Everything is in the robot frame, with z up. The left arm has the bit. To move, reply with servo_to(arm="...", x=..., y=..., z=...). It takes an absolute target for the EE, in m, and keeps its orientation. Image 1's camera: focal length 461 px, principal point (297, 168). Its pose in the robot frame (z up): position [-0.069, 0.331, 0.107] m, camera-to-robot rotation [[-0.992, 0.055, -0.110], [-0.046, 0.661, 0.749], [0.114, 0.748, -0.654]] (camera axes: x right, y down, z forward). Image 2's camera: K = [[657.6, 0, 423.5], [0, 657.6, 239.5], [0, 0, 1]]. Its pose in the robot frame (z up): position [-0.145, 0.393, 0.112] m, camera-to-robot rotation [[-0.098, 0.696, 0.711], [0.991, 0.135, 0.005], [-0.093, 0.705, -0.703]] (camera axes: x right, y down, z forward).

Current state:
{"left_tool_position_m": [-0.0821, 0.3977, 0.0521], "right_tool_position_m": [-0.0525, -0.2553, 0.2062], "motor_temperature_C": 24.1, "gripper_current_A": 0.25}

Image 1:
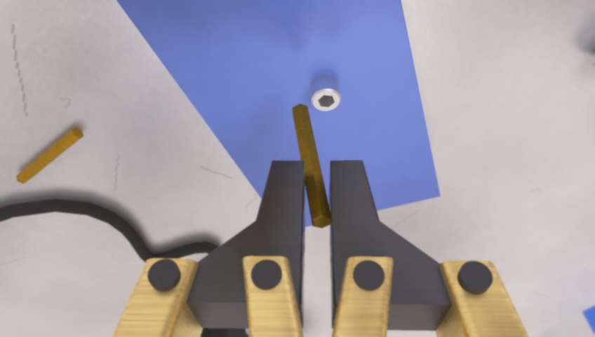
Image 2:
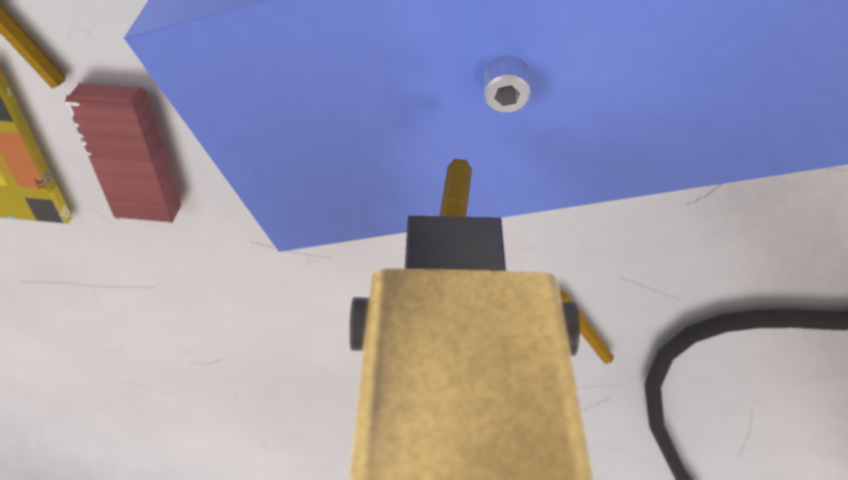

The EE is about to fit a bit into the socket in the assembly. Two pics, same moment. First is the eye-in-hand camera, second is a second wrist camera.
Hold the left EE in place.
servo_to(arm="left", x=-0.0821, y=0.3977, z=0.0521)
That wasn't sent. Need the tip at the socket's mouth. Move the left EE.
servo_to(arm="left", x=-0.0899, y=0.4036, z=0.0428)
